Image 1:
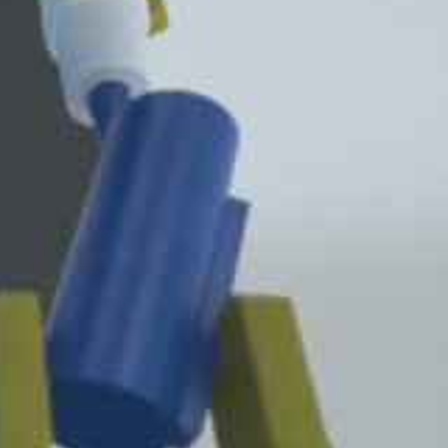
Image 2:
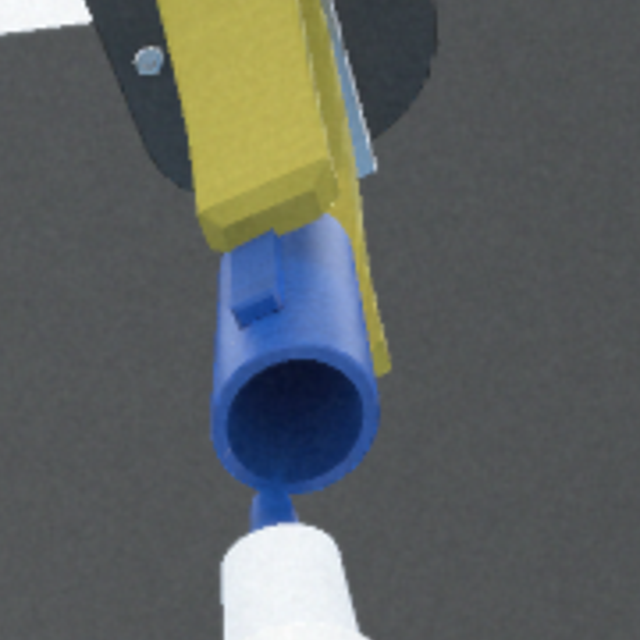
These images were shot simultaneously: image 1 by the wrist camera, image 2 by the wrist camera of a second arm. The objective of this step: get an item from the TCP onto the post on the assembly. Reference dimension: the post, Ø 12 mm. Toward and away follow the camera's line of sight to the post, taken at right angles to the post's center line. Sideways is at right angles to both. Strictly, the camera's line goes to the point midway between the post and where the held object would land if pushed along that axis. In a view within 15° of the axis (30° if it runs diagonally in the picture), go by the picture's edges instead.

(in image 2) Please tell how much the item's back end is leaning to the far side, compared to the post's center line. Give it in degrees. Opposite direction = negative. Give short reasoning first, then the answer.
Leading end at (293, 422)
30 mm back along its center line: (287, 311)
If it were straight, that would be at (262, 235)
The difference has a component of 71.7 px to the far side
At about 7.59 px/mm, that's 71.7 / 7.59 = 9.4 mm
Its back end leans asin(9.4 / 30) = 18° that way, so its leading end points to the near side
Answer: 18
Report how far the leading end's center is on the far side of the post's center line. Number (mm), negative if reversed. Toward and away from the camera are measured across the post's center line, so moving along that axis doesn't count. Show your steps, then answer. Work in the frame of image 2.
Image 2: leading end at (293, 422), post at (270, 500)
Image 1: leading end at (173, 137), post at (115, 142)
Let g be the gap along the axis, d the offset away from image 2's camera, and s the offset to the right in image 2
s ≈ 3.2 mm
In image 2 it looks 6.8 mm out along the axis: 0.71 g - 0.7 d + 0.01 s = 6.8
In image 1 it looks 6.8 mm across the axis (right is positive): -0.99 d + 0.16 s = 6.8
Solving: g = 3.3 mm, d = -6.4 mm
Answer: -6.4
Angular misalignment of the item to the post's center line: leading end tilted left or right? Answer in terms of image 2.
left
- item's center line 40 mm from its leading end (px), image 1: (103, 395)
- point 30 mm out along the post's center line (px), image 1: (146, 331)
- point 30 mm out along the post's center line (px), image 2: (242, 309)
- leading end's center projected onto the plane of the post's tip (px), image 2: (297, 446)
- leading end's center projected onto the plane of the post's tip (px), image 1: (169, 118)
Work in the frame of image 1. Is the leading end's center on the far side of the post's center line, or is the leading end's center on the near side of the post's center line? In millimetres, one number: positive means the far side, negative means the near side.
-2.0
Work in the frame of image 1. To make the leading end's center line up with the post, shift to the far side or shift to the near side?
far side
